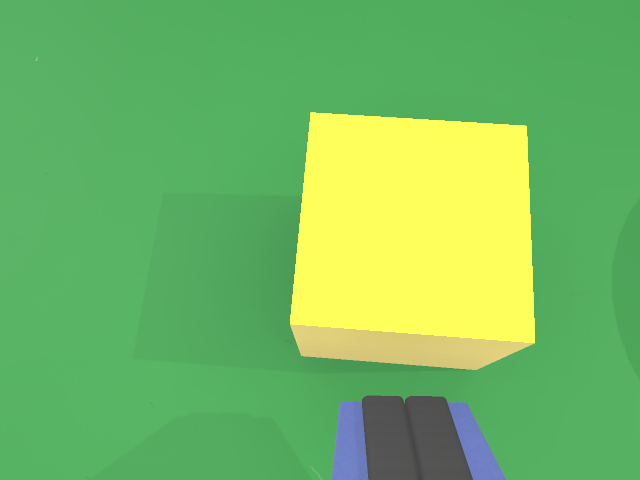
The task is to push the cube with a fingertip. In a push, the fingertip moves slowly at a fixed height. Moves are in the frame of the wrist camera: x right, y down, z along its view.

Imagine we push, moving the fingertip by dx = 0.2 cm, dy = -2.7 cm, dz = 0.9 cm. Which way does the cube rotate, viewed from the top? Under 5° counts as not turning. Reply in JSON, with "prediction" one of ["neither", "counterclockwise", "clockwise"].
{"prediction": "neither"}
